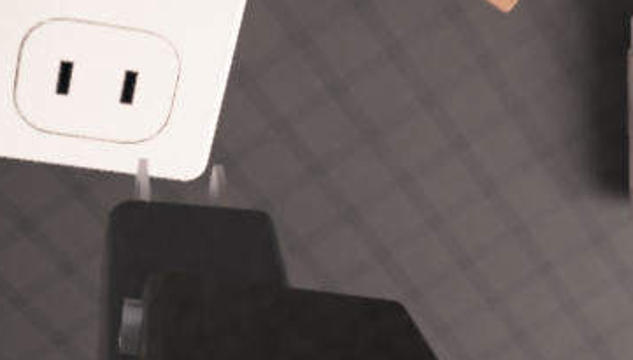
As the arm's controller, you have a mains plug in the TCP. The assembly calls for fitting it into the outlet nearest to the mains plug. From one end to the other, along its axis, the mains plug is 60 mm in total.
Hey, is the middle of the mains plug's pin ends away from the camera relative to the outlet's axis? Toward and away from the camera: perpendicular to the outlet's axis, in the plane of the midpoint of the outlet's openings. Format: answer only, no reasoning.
yes
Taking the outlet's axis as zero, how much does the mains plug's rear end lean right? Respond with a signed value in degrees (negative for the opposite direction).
-0.3
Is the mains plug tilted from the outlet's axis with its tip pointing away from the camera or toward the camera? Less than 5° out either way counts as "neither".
neither
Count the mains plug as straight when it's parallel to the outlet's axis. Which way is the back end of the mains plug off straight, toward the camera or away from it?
Away from the camera, by 2.5°.
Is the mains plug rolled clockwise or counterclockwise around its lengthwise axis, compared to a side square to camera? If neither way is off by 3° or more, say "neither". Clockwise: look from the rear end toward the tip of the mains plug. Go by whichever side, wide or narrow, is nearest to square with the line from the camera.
clockwise
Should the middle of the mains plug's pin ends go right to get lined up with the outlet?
no
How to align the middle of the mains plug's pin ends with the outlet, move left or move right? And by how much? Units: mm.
left, 14 mm
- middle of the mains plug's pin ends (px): (178, 176)
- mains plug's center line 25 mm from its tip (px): (189, 272)
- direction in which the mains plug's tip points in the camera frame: [-0.10, -0.45, 0.89]
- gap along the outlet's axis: 31 mm
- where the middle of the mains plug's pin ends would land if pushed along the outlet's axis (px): (167, 94)
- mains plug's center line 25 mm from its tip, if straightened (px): (189, 266)
